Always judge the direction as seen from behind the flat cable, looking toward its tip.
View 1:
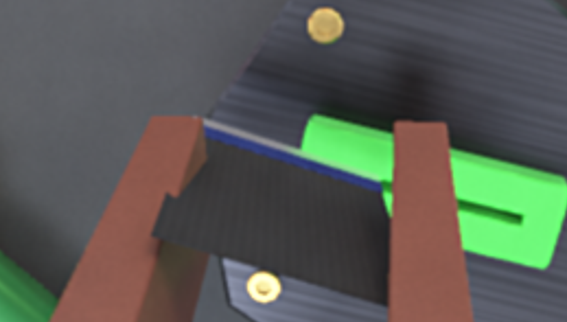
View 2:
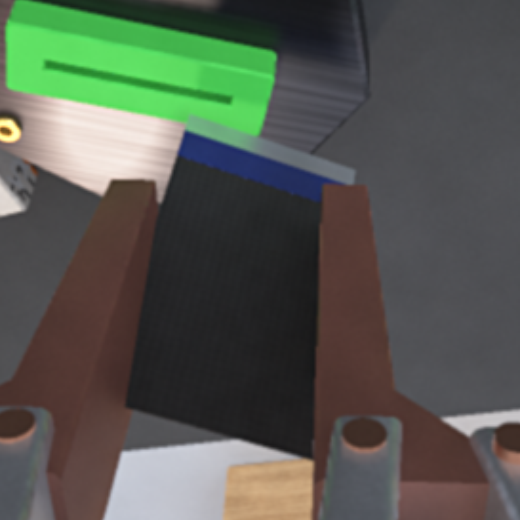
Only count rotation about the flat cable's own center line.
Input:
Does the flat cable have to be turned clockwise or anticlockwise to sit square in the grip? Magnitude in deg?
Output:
anticlockwise, 18°
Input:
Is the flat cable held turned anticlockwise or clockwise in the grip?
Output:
clockwise
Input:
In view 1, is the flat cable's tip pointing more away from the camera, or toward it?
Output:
away
